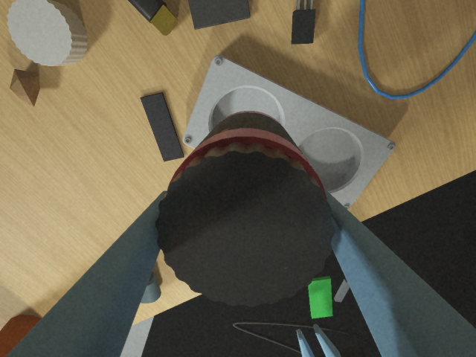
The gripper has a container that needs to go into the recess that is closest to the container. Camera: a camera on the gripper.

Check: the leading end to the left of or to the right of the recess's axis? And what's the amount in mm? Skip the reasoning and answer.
0 mm
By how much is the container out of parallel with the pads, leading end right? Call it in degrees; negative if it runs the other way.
3
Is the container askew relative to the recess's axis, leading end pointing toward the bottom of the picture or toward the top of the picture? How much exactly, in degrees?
6 degrees down
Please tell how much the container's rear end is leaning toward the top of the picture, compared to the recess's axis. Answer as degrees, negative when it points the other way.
6
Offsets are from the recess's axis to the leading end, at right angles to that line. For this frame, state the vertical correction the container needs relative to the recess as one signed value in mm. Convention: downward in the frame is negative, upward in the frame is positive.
+6 mm
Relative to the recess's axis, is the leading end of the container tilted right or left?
Right
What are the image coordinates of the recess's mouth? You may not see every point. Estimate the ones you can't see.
(246, 125)
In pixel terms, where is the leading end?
(248, 154)
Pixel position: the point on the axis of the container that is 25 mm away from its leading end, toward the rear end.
(248, 163)
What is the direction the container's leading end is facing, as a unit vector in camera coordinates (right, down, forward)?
[0.06, -0.34, 0.94]
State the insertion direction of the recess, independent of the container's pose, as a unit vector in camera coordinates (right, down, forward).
[0.00, -0.43, 0.90]
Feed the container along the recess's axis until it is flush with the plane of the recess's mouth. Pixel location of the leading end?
(246, 132)
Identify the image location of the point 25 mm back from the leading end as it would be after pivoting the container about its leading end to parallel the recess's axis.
(250, 167)
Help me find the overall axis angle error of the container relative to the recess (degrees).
7
